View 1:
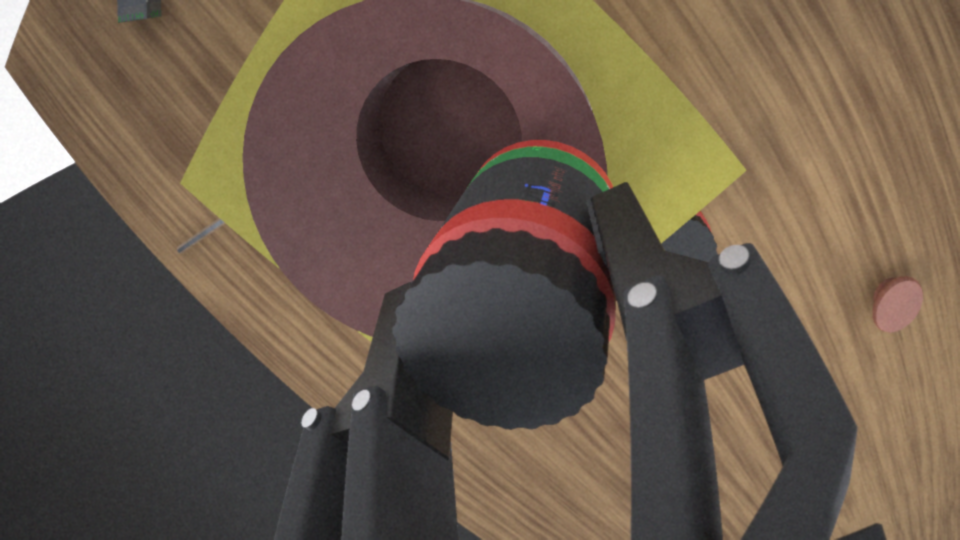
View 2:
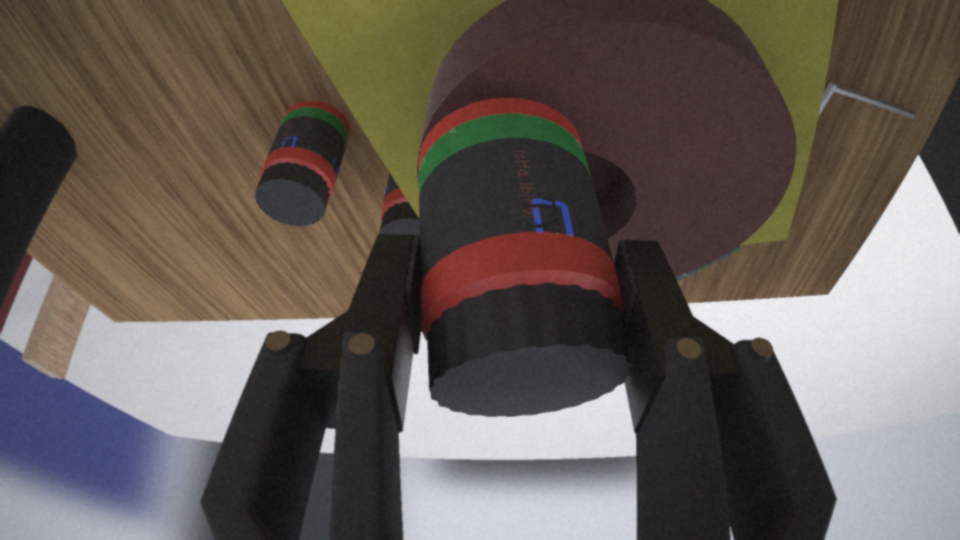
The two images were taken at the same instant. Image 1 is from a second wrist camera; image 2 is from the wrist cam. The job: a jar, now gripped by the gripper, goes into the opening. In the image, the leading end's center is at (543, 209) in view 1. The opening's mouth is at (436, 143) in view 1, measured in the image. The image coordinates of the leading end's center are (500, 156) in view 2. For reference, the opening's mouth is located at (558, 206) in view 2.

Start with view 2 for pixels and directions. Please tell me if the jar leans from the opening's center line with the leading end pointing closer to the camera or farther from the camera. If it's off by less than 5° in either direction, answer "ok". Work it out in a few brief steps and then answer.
Leading end at (500, 156)
50 mm back along its center line: (523, 326)
If it were straight, that would be at (493, 327)
The difference has a component of 1.3 px farther from the camera
At about 2.14 px/mm, that's 1.3 / 2.14 = 0.6 mm
Its rear end leans asin(0.6 / 50) = 1° that way, so its leading end points closer to the camera
So: ok

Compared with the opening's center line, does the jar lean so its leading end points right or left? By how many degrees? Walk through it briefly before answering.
Leading end at (500, 156)
50 mm back along its center line: (523, 326)
If it were straight, that would be at (493, 327)
The difference has a component of 29.6 px right
At about 4.77 px/mm, that's 29.6 / 4.77 = 6.2 mm
Its rear end leans asin(6.2 / 50) = 7° that way, so its leading end points left
So: left, 7°

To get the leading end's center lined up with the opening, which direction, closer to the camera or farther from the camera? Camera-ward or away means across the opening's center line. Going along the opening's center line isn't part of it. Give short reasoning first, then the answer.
View 2: leading end at (500, 156), opening at (558, 206)
View 1: leading end at (543, 209), opening at (436, 143)
Let g be the gap along the axis, d the offset away from view 2's camera, and s the offset to the right in view 2
s ≈ -16.7 mm
In view 2 it looks -14.1 mm out along the axis: 0.77 g + 0.64 d + 0.04 s = -14.1
In view 1 it looks 35.1 mm across the axis (right is positive): -0.97 d - 0.25 s = 35.1
Solving: g = 9.1 mm, d = -31.9 mm
So: farther

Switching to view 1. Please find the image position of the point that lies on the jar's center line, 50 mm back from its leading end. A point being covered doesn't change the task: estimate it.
(510, 313)

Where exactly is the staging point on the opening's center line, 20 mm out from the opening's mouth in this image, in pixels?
(420, 162)

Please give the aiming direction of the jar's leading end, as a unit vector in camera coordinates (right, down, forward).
[0.23, -0.54, 0.81]

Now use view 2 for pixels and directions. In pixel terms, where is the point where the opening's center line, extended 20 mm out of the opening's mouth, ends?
(561, 257)

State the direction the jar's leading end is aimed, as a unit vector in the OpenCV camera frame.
[-0.08, -0.85, 0.52]

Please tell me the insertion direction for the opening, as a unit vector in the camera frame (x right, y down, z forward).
[0.04, -0.85, 0.52]

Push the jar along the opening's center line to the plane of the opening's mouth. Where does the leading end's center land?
(500, 133)

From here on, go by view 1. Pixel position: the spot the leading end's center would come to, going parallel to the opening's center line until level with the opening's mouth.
(544, 198)
